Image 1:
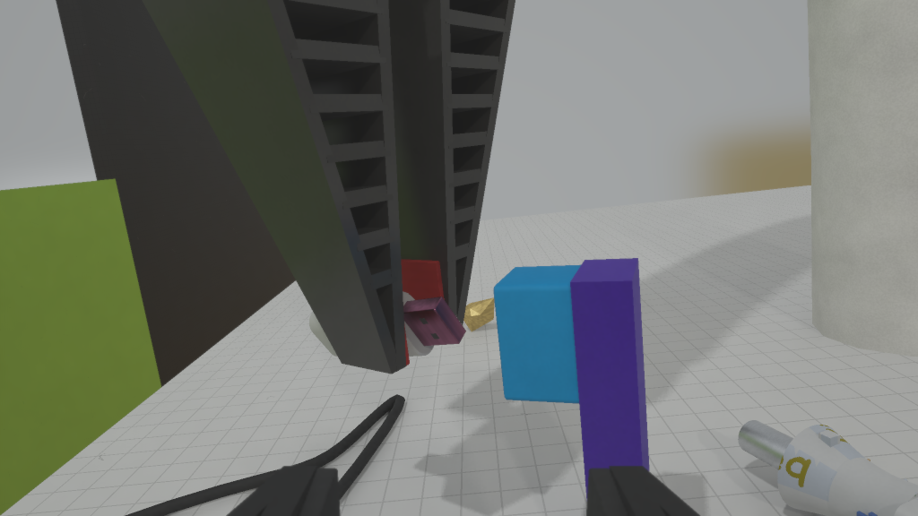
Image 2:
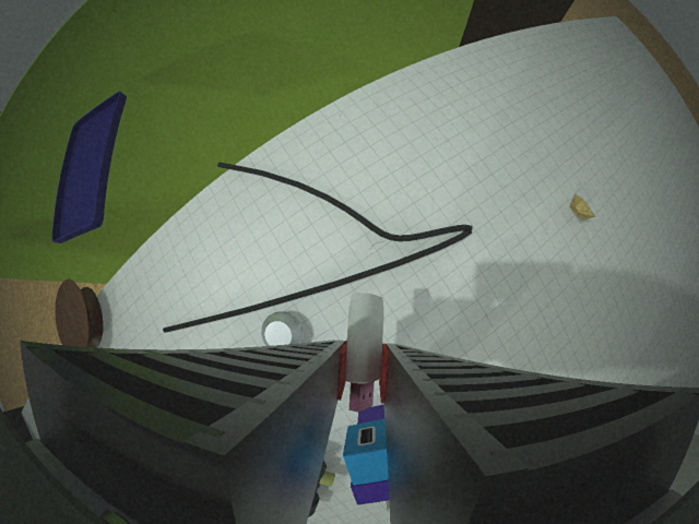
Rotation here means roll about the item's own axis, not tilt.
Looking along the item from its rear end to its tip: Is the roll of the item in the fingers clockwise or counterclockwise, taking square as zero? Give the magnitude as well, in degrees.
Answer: clockwise, 28°
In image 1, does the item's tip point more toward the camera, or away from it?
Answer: toward
